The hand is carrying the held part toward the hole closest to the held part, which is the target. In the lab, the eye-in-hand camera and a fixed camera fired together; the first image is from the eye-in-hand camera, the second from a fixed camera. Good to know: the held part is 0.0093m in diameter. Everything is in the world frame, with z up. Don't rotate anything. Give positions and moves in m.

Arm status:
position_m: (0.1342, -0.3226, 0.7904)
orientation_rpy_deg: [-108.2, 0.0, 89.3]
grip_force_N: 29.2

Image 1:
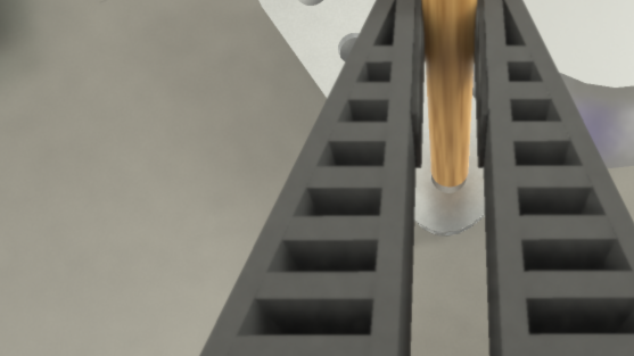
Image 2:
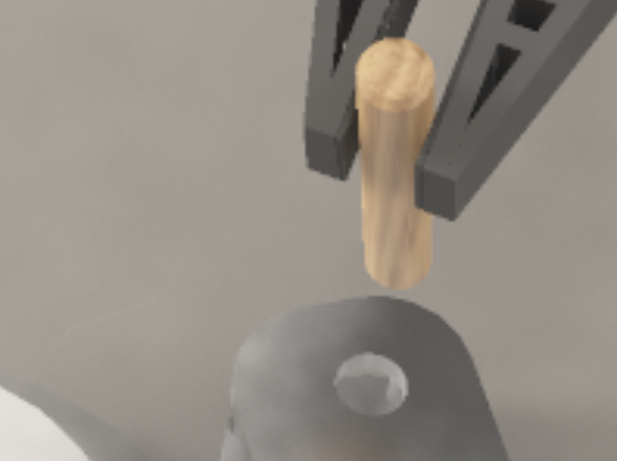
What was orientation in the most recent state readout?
[-108.2, 0.0, 89.3]
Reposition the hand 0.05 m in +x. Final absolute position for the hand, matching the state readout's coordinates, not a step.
(0.1842, -0.3226, 0.7904)
